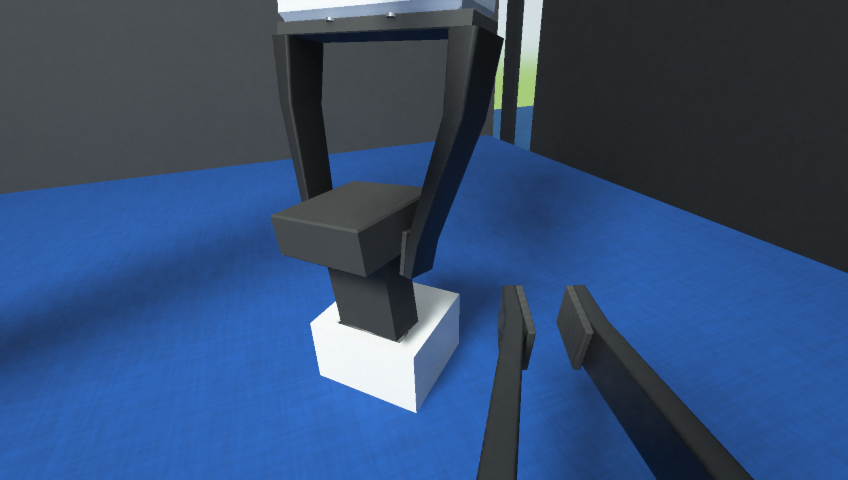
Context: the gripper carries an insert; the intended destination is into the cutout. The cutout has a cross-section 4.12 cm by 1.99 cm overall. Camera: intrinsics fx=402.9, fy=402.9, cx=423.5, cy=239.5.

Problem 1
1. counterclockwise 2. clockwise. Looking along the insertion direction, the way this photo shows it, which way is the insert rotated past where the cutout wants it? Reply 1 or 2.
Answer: 2
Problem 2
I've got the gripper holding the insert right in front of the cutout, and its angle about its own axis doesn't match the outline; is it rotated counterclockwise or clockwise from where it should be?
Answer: It's rotated 8° clockwise from where it should be.
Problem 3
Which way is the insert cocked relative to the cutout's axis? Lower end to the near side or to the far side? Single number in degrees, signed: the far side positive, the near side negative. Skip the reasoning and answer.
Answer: -3
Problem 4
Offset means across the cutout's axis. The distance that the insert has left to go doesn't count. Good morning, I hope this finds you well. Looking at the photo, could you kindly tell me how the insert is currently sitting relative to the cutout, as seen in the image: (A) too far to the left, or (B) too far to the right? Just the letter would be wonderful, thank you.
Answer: B
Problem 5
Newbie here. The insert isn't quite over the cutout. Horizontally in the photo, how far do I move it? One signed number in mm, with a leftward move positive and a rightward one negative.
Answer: +1.0 mm
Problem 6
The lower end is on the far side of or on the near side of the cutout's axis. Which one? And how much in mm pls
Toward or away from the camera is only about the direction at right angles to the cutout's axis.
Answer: near side, 9.3 mm
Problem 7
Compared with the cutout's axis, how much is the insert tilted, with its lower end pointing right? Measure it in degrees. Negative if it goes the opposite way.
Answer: 4
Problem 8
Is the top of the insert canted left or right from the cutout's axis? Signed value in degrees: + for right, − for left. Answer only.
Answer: -4
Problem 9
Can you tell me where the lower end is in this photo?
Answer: (378, 321)
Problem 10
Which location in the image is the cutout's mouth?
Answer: (376, 321)
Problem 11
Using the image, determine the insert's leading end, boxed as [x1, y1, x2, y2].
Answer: [340, 303, 418, 341]
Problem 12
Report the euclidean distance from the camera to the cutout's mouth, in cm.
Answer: 23.8 cm
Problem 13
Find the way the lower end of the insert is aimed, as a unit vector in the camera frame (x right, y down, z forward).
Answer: [0.12, 0.91, 0.40]
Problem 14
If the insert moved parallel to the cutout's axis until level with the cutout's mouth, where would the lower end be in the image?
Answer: (379, 331)
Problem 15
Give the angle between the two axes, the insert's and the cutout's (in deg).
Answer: 6 deg
